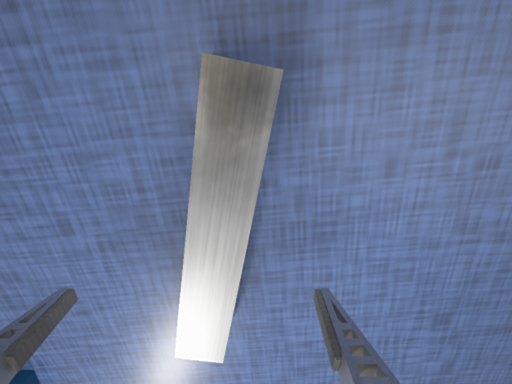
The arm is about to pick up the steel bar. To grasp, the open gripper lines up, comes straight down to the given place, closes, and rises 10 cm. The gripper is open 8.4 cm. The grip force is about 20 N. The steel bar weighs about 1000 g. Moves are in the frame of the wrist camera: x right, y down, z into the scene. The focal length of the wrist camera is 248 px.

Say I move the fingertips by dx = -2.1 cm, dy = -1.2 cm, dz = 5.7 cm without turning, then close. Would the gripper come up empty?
No.

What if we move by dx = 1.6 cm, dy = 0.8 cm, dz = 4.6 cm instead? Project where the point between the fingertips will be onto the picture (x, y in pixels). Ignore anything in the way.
[245, 273]

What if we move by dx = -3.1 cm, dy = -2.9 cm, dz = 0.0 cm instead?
[107, 213]
